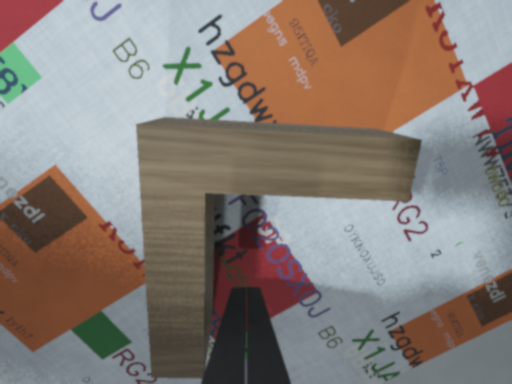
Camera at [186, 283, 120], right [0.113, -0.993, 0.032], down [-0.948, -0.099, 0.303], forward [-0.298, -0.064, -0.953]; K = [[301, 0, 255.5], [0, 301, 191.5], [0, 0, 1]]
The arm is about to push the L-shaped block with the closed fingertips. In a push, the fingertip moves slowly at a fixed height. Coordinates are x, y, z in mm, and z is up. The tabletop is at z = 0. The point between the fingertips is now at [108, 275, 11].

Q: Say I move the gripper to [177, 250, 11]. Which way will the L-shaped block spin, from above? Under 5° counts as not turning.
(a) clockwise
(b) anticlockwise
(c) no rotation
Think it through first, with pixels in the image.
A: The push goes from [246, 292] to [335, 132].
In the image, it goes mostly up.
The center of mass is at [229, 212]. Projected to the push's height, it's at [230, 207].
The push's line passes right of the center of mass.
Pushing up, right of the center of mass, turns it counterclockwise.
Answer: b

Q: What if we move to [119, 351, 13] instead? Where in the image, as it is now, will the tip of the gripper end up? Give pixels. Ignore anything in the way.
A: [55, 256]
